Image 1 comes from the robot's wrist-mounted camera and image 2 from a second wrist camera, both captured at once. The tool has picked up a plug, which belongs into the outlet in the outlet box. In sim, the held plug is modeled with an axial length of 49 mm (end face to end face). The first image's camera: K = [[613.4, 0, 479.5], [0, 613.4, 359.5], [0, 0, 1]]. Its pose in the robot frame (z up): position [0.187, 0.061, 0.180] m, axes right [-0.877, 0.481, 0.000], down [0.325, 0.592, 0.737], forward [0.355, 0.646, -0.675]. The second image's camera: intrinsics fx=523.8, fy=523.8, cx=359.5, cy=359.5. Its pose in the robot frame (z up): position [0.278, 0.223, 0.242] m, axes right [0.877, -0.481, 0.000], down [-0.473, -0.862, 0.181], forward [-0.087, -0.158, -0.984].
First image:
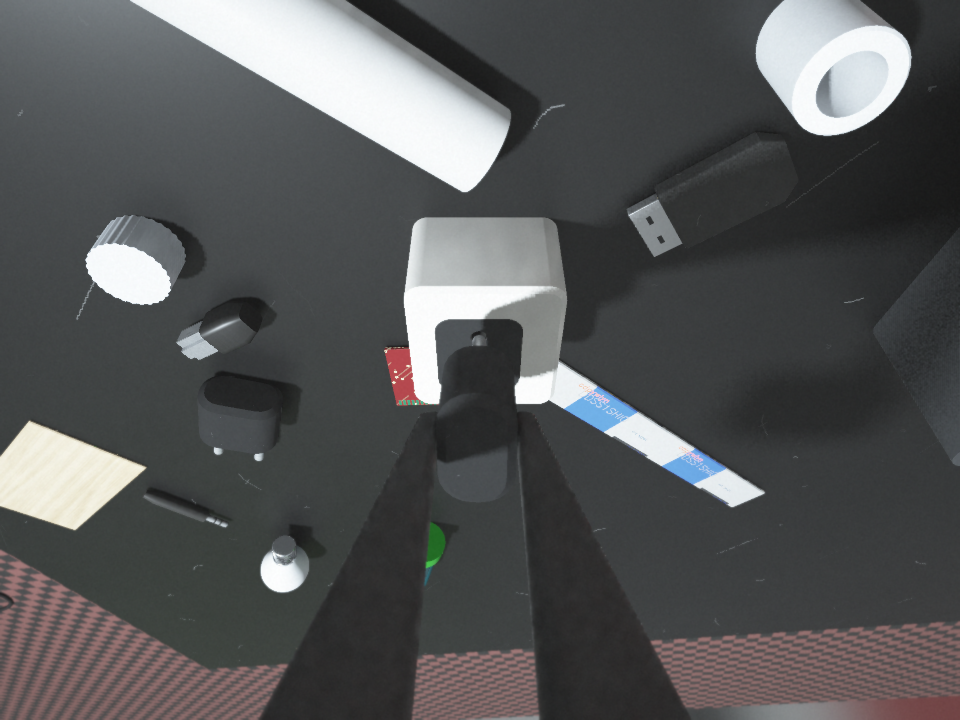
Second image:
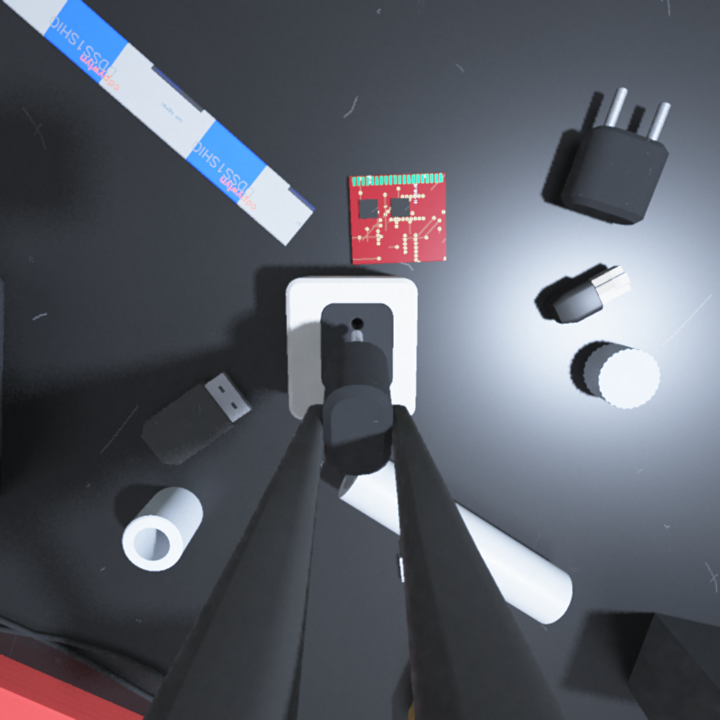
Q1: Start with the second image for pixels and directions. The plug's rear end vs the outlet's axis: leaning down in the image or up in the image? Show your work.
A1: Tip at (356, 356)
30 mm back along its center line: (357, 401)
If it were straight, that would be at (356, 373)
The difference has a component of 30.0 px down in the image
At about 2.95 px/mm, that's 30.0 / 2.95 = 10.2 mm
Its rear end leans asin(10.2 / 30) = 20° that way, so its tip points up in the image
Answer: Down
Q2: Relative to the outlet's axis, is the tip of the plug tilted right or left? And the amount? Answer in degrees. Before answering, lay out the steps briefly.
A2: Tip at (356, 356)
30 mm back along its center line: (357, 401)
If it were straight, that would be at (356, 373)
The difference has a component of 1.2 px right
At about 3.03 px/mm, that's 1.2 / 3.03 = 0.4 mm
Its rear end leans asin(0.4 / 30) = 1° that way, so its tip points left
Answer: Left, 1 degree
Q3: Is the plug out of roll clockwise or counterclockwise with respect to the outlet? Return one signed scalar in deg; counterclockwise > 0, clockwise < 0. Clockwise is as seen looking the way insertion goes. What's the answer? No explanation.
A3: 0
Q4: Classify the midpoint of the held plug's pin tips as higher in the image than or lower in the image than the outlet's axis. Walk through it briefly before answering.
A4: Tip at (356, 356), outlet at (357, 348)
Gap along the axis ≈ 6.5 mm
Pushed straight in, it lands at (356, 354)
Its miss has a component of 6.1 px down in the image
Scale that way ≈ 2.5 px/mm
Offset = 6.1 / 2.5 = 2.4 mm
Answer: Lower
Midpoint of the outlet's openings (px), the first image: (478, 357)
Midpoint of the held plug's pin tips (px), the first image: (479, 366)
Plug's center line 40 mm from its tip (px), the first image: (477, 435)
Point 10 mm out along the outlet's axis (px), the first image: (478, 379)
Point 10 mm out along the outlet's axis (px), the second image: (357, 352)
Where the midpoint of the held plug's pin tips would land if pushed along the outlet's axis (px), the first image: (479, 352)
